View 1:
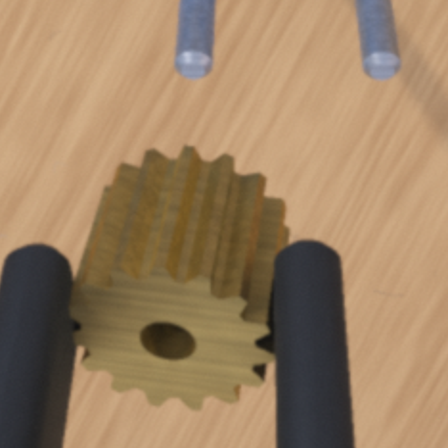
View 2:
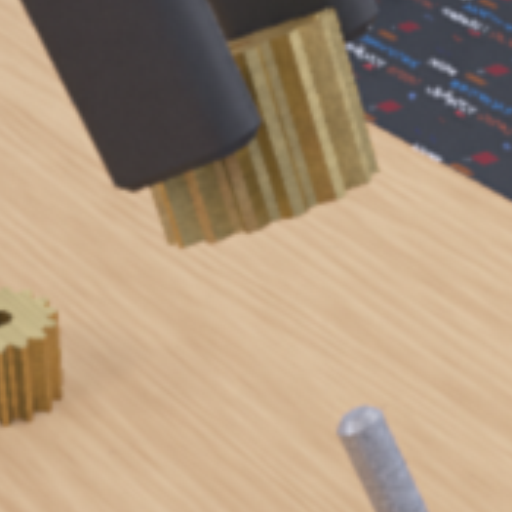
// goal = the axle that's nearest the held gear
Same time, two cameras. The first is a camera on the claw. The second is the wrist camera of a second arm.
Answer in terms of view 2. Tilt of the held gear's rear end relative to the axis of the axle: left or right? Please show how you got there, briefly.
Leading end at [272, 207]
10 mm back along its center line: [245, 119]
If it were straight, that would be at [234, 125]
The difference has a component of 12.7 px right
At about 9.28 px/mm, that's 12.7 / 9.28 = 1.4 mm
Its rear end leans asin(1.4 / 10) = 8° that way, so its leading end points left
So: right
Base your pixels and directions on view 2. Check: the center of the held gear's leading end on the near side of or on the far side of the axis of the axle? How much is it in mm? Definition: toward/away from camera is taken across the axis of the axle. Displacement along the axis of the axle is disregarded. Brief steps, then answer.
View 2: leading end at [272, 207], axle at [355, 413]
View 1: leading end at [195, 216], axle at [193, 70]
Let g be the gap along the axis, d the offset away from view 2's camera, and s the offset to the right in view 2
s ≈ 1.5 mm
In view 2 it looks 25.0 mm out along the axis: 0.94 g + 0.34 d = 25.0
In view 1 it looks 1.5 mm across the axis (right is positive): -0.78 d - 0.63 s = 1.5
Solving: g = 27.7 mm, d = -3.1 mm
So: 3.1 mm to the near side
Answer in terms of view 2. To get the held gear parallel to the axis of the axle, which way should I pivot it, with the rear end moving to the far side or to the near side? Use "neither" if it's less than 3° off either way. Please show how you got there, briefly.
If it were straight, the held gear would be seen about 77° from end-on
It's seen about 81° from end-on
Its rear end leans 81 - 77 = 4° to the far side, so its leading end points to the near side
So: near side
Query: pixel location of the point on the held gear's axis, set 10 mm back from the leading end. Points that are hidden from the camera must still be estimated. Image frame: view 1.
[180, 283]
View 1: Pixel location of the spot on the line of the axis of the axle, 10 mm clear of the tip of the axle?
[189, 123]
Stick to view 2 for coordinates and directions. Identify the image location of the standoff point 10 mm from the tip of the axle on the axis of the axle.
[321, 342]
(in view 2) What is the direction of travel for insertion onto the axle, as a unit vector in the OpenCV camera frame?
[0.47, 0.79, 0.40]
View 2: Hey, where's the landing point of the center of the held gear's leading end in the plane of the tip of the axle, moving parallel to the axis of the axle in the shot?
[370, 416]
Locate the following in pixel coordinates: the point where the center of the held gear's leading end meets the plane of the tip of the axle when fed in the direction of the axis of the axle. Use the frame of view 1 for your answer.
[204, 56]
